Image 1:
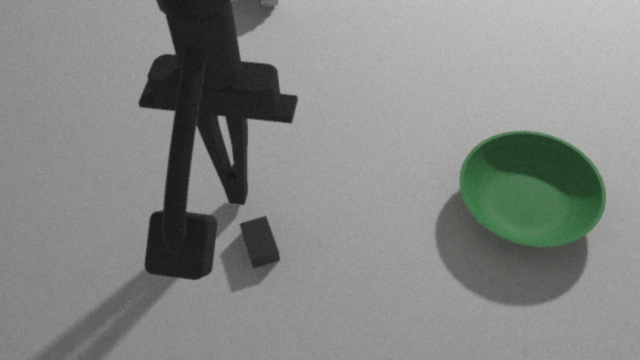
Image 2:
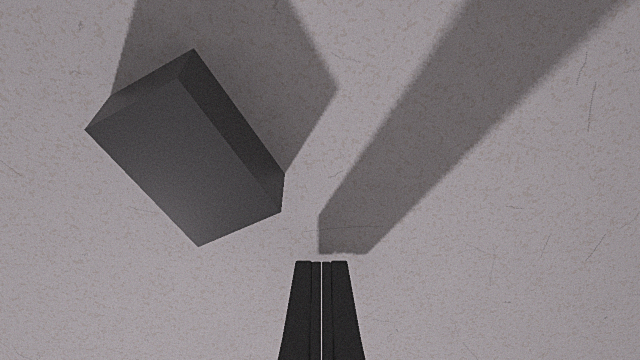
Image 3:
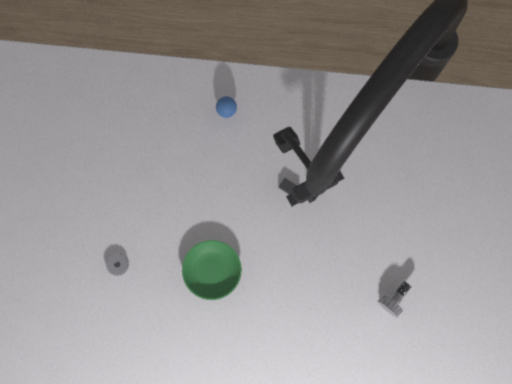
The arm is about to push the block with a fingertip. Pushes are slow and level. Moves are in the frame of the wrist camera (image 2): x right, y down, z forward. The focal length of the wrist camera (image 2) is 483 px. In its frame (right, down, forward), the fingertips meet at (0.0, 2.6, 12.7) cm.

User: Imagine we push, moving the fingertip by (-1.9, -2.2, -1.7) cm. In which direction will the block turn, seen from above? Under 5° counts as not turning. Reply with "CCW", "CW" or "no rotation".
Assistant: no rotation

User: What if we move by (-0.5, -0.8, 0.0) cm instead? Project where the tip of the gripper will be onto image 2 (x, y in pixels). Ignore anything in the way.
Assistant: (303, 248)
